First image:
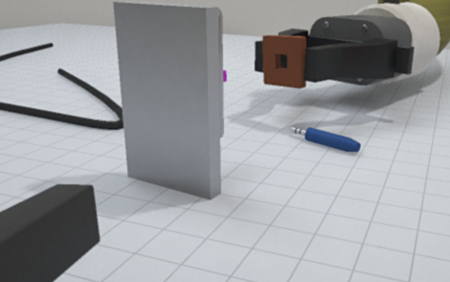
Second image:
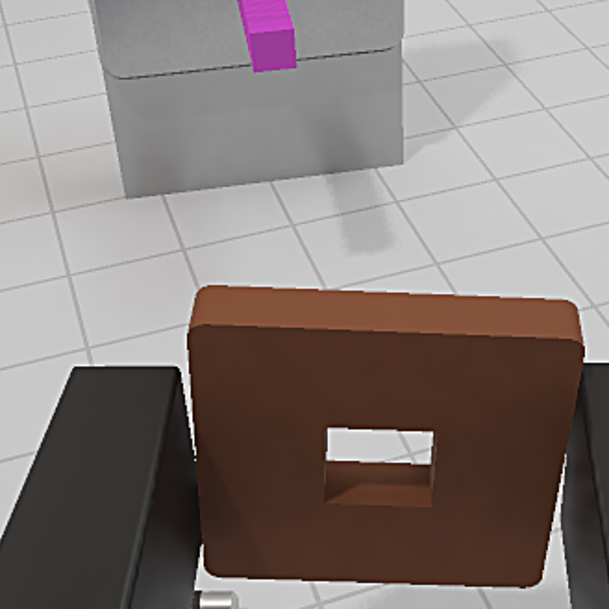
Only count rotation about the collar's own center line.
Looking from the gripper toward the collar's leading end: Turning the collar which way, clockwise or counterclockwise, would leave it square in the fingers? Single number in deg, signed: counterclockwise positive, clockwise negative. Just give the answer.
+3.6

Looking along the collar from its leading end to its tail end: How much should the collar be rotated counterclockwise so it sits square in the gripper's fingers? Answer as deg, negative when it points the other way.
-3.6

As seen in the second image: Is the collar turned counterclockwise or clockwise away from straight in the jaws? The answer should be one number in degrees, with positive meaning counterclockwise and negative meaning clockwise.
-3.6

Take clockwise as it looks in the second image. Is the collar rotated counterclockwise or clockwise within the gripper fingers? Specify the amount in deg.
3.6 degrees clockwise
